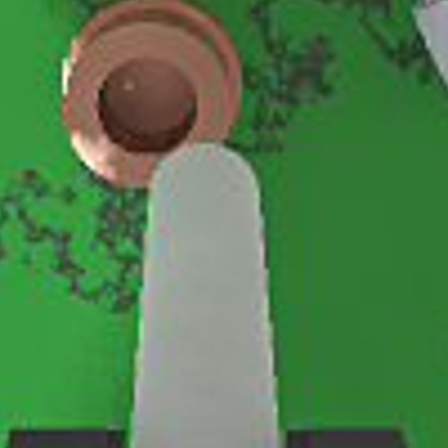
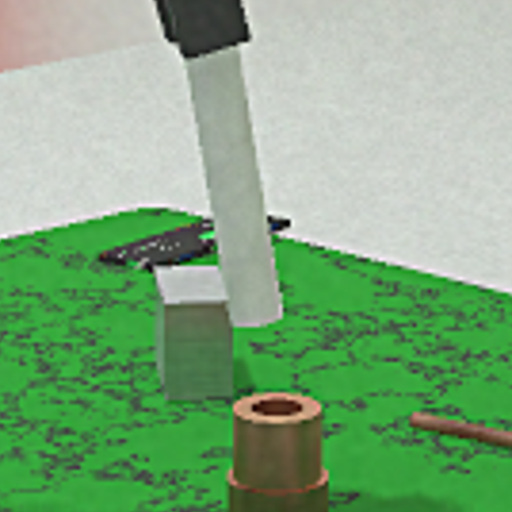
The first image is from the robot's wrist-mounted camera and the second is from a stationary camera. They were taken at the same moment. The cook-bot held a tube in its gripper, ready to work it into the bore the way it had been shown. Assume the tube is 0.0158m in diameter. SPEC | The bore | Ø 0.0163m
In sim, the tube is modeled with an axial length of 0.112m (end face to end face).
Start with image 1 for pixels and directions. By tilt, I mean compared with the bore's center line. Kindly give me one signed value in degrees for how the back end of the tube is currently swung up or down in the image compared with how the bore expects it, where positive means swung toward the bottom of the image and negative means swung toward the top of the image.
+9°
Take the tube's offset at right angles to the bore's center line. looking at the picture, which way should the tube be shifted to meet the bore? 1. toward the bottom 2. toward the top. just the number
2
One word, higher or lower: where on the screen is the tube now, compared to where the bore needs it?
lower
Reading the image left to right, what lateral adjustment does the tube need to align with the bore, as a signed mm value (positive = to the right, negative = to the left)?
-9.3 mm
